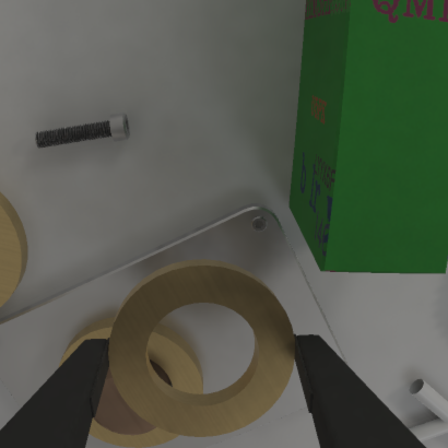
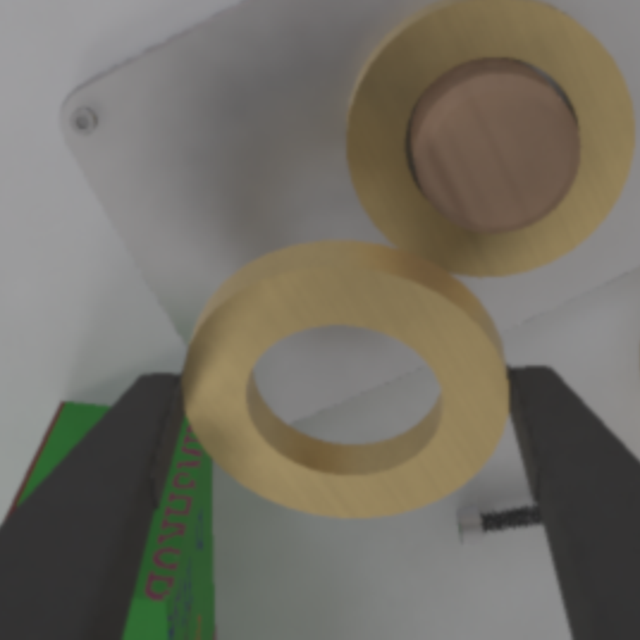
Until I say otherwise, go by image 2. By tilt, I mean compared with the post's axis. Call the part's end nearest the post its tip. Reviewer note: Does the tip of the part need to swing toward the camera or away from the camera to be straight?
The tip needs to swing 8° away from the camera.
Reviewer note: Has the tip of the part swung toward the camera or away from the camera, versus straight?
The tip has swung 8° toward the camera.
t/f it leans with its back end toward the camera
false
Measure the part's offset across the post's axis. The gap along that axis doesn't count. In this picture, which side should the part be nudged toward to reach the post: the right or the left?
It should be nudged toward the right.
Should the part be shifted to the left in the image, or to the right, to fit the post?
It should be shifted to the right.
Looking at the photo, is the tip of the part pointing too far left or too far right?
It's pointing too far right.
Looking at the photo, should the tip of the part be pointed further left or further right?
It should be pointed further left.
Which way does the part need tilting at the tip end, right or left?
Left
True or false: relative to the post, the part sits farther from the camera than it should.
True
